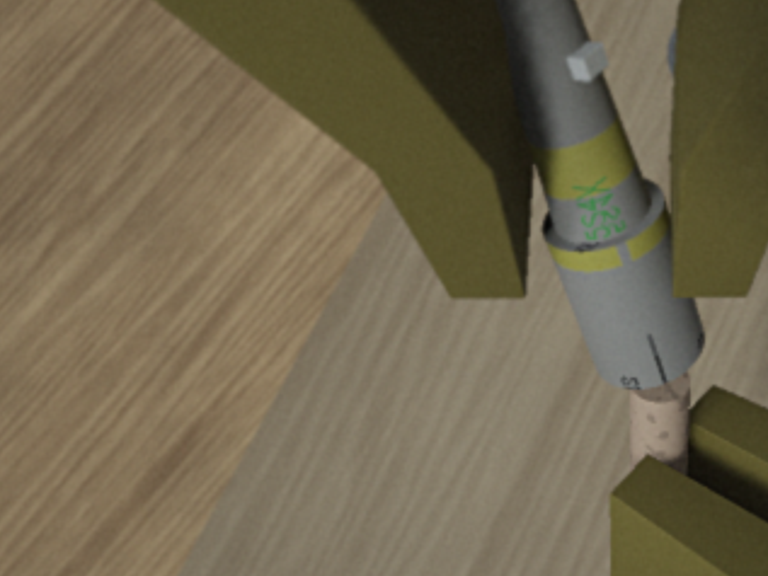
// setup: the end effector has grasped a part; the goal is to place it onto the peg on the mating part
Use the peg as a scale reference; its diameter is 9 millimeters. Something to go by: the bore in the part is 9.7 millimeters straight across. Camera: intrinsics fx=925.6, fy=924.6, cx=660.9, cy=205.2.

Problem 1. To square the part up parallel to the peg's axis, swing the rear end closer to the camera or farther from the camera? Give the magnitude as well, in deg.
farther, 1°

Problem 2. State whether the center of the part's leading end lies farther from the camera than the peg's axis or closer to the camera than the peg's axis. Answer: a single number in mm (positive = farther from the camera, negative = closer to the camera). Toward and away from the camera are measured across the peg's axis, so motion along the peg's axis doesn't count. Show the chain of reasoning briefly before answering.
Leading end at x=649, y=348, peg at x=660, y=380
Gap along the axis ≈ 10.1 mm
Pushed straight on, it lands at x=649, y=401
Its miss has a component of 21.2 px closer to the camera
Scale that way ≈ 4.96 px/mm
Offset = 21.2 / 4.96 = 4.3 mm
So: -4.3

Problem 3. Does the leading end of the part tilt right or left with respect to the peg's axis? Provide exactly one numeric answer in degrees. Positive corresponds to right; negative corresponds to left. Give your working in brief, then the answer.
Leading end at x=649, y=348
30 mm back along its center line: x=587, y=167
If it were straight, that would be at x=651, y=158
The difference has a component of 64.0 px left
At about 8.44 px/mm, that's 64.0 / 8.44 = 7.6 mm
Its rear end leans asin(7.6 / 30) = 15° that way, so its leading end points right
So: 15
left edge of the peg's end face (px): x=629, y=380
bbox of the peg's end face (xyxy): [629, 359, 690, 402]
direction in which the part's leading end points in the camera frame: [0.24, 0.80, 0.55]
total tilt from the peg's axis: 15°
